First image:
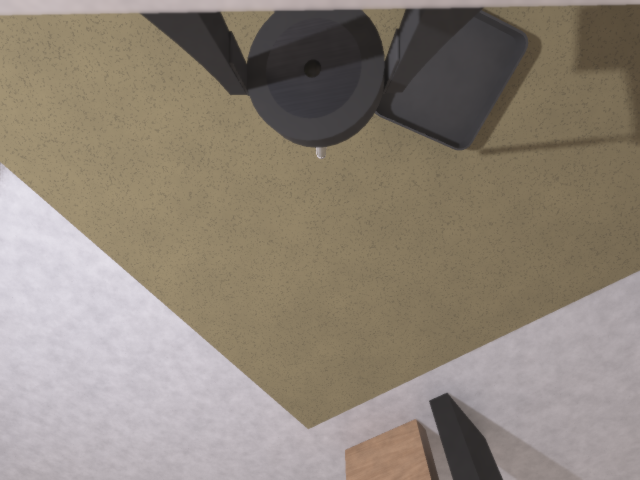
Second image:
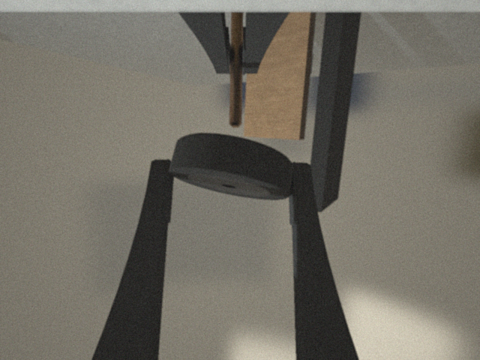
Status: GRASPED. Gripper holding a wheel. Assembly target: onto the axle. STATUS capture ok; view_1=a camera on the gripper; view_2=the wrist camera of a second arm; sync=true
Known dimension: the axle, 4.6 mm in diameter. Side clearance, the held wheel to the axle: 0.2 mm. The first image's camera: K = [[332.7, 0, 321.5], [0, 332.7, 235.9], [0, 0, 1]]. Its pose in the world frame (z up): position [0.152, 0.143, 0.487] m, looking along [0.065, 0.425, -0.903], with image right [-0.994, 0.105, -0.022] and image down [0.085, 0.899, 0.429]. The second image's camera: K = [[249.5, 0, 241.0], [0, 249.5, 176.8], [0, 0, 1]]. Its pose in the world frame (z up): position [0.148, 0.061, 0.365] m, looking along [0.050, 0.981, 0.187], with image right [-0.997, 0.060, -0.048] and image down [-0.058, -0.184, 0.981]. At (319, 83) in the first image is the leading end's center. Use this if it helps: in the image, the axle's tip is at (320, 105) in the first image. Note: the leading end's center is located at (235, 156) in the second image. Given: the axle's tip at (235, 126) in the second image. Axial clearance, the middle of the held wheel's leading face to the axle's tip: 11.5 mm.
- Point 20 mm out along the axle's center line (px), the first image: (319, 87)
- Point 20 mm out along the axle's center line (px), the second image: (234, 182)
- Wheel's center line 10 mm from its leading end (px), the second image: (229, 185)
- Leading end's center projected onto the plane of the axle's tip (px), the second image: (235, 123)
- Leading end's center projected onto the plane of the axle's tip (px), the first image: (320, 94)
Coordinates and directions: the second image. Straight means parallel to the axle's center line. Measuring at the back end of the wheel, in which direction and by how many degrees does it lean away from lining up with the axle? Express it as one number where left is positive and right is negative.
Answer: +11°
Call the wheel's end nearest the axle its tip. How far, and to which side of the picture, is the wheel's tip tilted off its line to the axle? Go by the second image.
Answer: 11° to the right
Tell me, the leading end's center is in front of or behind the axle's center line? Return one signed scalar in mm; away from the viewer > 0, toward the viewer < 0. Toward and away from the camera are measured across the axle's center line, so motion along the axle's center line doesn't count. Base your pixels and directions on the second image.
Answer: -3.7
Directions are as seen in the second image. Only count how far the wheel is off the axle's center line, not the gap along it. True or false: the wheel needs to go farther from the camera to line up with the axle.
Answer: True
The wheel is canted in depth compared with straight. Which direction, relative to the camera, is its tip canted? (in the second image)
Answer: Away from the camera
